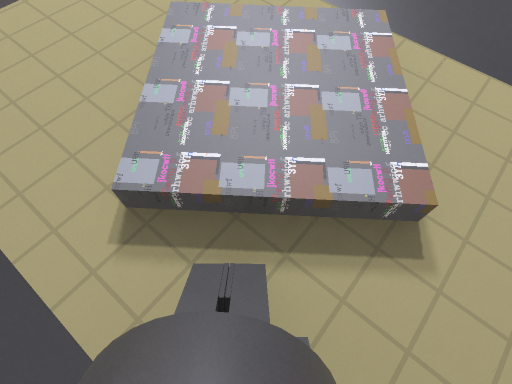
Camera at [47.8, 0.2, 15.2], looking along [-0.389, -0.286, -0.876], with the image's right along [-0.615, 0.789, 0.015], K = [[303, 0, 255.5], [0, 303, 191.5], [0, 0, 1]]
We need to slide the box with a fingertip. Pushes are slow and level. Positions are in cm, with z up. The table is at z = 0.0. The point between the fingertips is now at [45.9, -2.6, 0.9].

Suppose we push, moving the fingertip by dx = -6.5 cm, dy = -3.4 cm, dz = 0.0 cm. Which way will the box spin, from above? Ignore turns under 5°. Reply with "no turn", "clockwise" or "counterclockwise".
no turn
